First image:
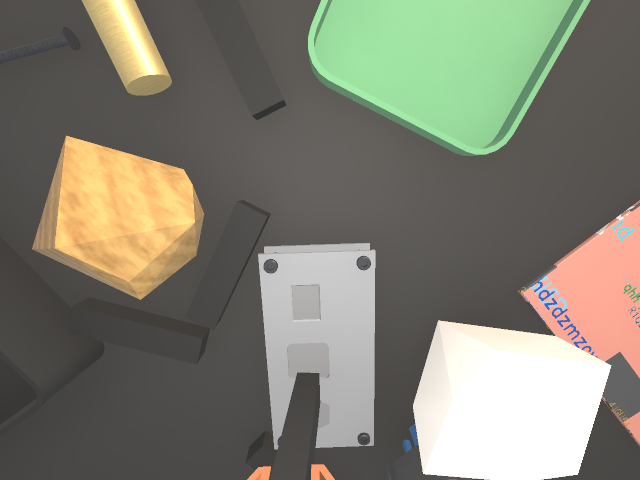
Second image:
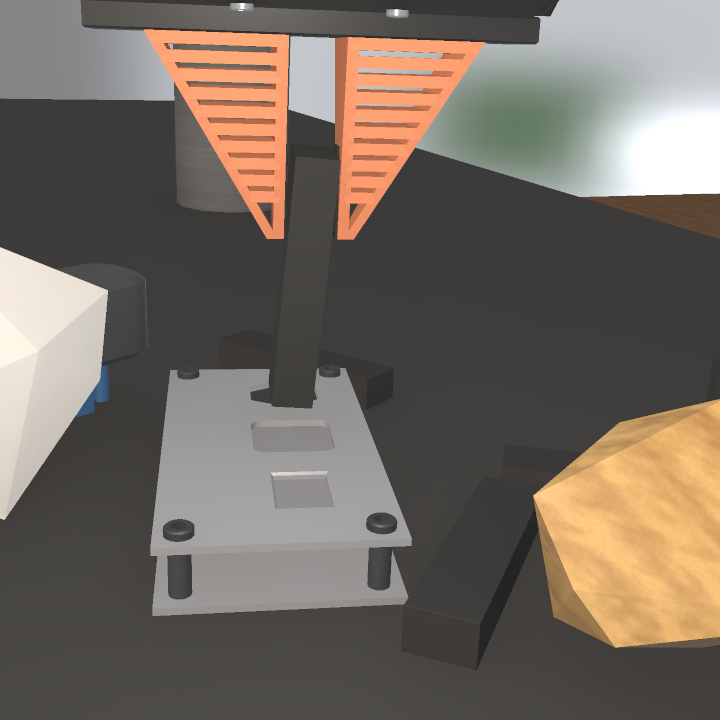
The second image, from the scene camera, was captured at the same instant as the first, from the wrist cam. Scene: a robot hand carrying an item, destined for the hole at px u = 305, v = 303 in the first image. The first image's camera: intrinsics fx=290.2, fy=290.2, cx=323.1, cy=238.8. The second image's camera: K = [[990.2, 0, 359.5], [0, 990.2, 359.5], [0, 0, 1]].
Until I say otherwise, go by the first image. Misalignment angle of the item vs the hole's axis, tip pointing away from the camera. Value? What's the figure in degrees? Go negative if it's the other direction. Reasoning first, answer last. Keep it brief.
If it were straight, the item would be seen about 40° from end-on
It's seen about 36° from end-on
Its back end leans 40 - 36 = 4° nearer to the camera, so its tip points further from the camera
Answer: 4
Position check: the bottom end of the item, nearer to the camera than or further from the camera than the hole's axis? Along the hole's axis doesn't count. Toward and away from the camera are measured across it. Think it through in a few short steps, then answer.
The first image: tip at [308, 387], hole at [305, 303]
The second image: tip at [289, 395], hole at [302, 489]
Let g be the gap along the axis, d the offset away from the first image's camera, and s the offset to the right in the first image
s ≈ 4.3 mm
In the first image it looks 38.7 mm out along the axis: 0.42 g + 0.91 d - 0.03 s = 38.7
In the second image it looks 24.5 mm out along the axis: 0.9 g + 0.44 d = 24.5
Solving: g = 8.2 mm, d = 38.9 mm
Answer: Further
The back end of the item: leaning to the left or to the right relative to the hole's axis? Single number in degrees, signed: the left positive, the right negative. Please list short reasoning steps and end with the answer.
Tip at [308, 387]
30 mm back along its center line: [299, 439]
If it were straight, that would be at [306, 444]
The difference has a component of 6.6 px to the left
At about 2.67 px/mm, that's 6.6 / 2.67 = 2.5 mm
Its back end leans asin(2.5 / 30) = 5° that way, so its tip points to the right
Answer: 5
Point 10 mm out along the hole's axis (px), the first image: [304, 313]
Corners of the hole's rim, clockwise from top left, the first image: [291, 286], [318, 285], [319, 319], [293, 320]
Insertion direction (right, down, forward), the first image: [-0.01, -0.22, 0.98]
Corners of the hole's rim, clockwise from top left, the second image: [272, 473], [325, 472], [334, 505], [277, 507]
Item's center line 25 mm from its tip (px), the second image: [299, 306]
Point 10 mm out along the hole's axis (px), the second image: [303, 448]
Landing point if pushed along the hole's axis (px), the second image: [289, 423]
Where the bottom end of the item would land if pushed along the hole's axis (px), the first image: [309, 376]
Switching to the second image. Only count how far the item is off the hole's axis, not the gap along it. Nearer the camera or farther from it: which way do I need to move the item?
Nearer the camera.
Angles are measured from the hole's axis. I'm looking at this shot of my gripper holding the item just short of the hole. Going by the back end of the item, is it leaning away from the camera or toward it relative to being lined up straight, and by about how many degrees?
Toward the camera, 4°
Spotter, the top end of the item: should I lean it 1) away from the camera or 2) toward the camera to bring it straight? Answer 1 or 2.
1
